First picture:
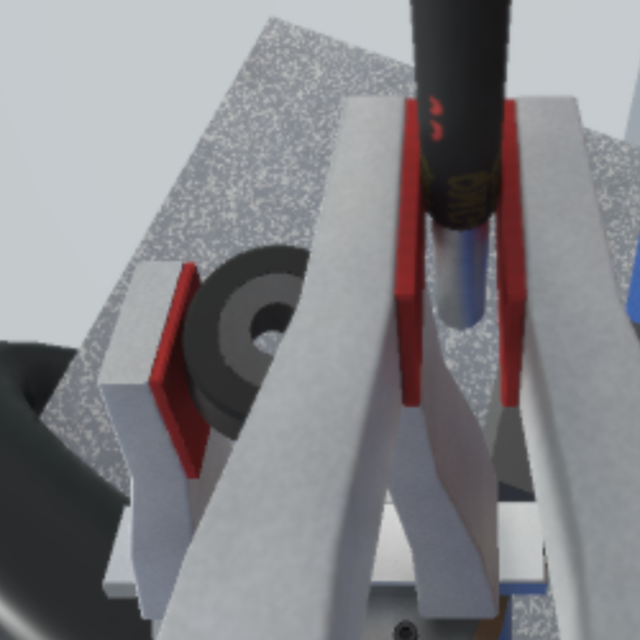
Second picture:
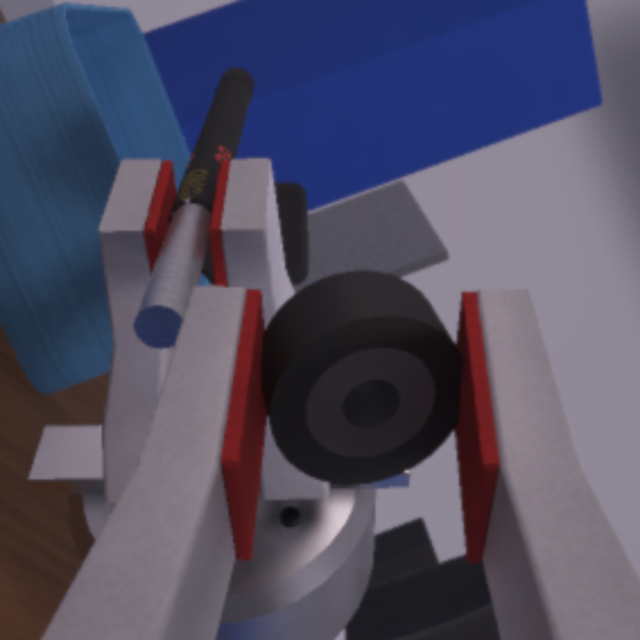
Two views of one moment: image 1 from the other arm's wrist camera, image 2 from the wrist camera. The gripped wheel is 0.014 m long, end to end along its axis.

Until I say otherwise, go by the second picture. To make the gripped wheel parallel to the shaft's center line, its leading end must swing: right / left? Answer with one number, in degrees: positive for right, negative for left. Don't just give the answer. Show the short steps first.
Leading end at x=349, y=350
10 mm back along its center line: x=365, y=388
If it were straight, that would be at x=351, y=389
The difference has a component of 13.6 px right
At about 6.83 px/mm, that's 13.6 / 6.83 = 2.0 mm
Its rear end leans asin(2.0 / 10) = 12° that way, so its leading end points left
=> +12
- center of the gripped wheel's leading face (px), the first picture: x=276, y=328
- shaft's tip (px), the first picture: x=460, y=304
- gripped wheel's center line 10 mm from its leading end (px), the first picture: x=273, y=348
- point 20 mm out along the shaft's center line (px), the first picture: x=460, y=347
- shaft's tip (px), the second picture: x=159, y=327
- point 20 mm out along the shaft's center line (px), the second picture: x=133, y=408
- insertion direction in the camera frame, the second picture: [-0.03, -0.41, 0.91]
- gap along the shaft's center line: 3.1 mm
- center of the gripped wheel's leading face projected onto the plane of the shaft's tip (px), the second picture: x=349, y=338
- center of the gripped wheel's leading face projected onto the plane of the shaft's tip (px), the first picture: x=273, y=321
